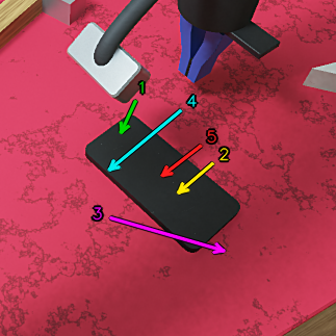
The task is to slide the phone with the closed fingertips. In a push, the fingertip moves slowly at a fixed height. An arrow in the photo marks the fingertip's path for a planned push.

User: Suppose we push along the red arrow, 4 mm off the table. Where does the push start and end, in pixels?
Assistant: From [200, 145] to [162, 175]

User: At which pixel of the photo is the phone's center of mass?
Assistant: [159, 178]

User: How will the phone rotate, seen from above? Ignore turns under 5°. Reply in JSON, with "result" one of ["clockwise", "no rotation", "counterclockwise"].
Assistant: {"result": "no rotation"}
